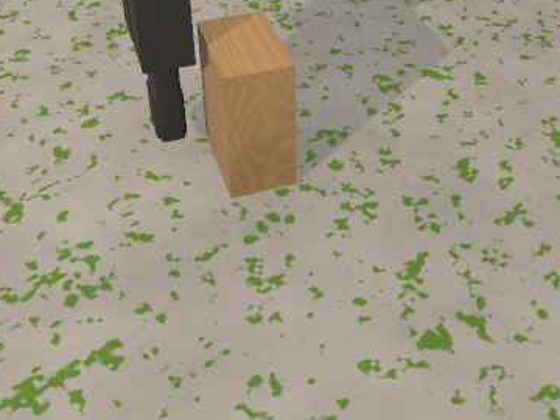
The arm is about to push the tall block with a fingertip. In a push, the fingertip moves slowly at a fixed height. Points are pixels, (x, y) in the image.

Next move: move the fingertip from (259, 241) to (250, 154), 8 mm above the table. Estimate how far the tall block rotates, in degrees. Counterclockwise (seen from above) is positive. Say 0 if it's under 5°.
0

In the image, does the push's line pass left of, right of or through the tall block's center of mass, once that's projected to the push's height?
Through it

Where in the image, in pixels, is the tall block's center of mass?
(247, 104)

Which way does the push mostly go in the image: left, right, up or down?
up
